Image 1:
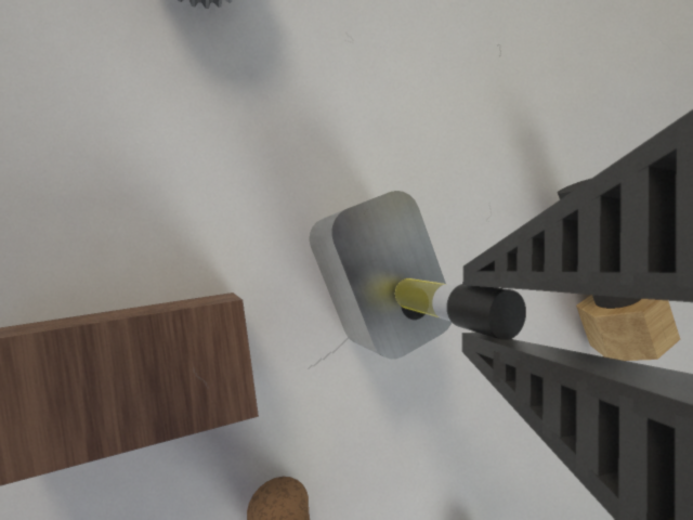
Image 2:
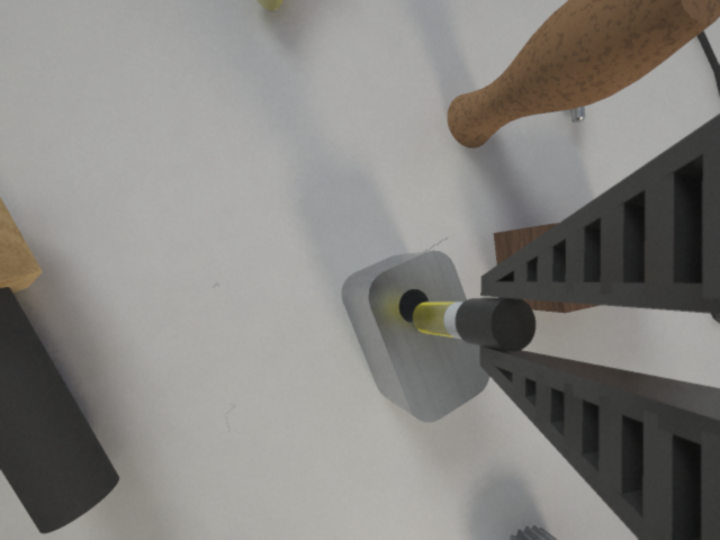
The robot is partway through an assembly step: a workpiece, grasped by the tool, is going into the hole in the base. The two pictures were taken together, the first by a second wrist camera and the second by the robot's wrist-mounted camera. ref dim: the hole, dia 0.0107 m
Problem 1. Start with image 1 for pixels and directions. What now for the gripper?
Swing the workpiece's rear end 3 degrees toward the top of the picture and 4 degrees to the near side, pivoting on its tip. Shift the workpiece 3.1 mm toward the bottom of the picture and 4.1 mm to the far side. Then guide it straight in.
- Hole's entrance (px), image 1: (415, 303)
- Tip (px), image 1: (406, 292)
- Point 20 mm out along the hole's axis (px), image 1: (453, 310)
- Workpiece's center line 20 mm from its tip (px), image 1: (447, 301)
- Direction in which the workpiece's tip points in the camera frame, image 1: [-0.41, -0.05, 0.91]
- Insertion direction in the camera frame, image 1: [-0.35, 0.01, 0.94]
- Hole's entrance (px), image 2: (414, 306)
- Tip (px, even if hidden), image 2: (425, 317)
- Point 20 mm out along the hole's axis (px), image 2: (452, 311)
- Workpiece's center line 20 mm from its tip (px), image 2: (460, 320)
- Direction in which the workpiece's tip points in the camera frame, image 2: [-0.29, 0.07, 0.95]
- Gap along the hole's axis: 0.5 mm
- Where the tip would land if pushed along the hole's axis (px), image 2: (424, 317)
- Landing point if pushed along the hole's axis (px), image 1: (405, 292)
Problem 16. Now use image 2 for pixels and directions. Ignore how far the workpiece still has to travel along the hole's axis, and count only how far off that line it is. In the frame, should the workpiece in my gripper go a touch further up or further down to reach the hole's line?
up
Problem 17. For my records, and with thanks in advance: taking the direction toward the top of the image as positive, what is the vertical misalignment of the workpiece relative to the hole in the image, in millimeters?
-3.0 mm
